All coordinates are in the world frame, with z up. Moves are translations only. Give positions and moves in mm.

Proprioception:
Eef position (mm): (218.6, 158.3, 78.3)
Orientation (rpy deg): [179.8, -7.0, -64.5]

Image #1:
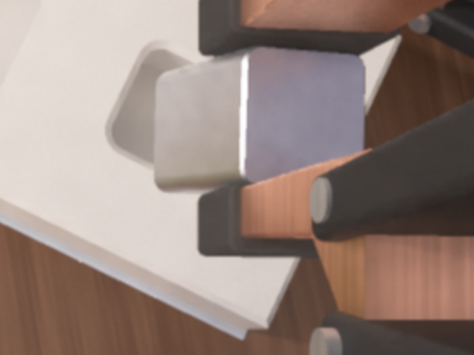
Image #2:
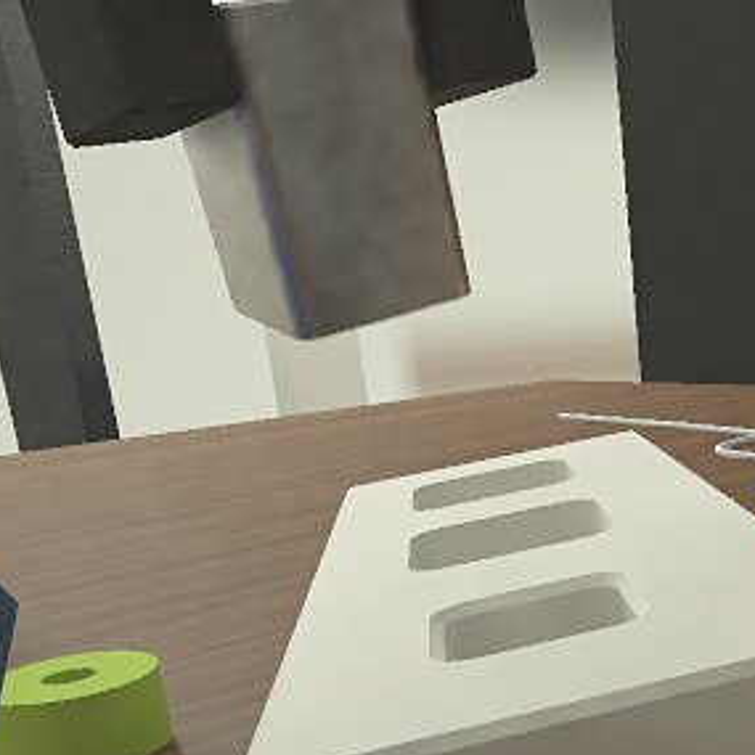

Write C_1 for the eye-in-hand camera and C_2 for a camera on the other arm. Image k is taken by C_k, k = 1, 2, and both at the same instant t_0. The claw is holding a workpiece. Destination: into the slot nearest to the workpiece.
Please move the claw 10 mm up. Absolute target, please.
(218.6, 158.3, 88.3)
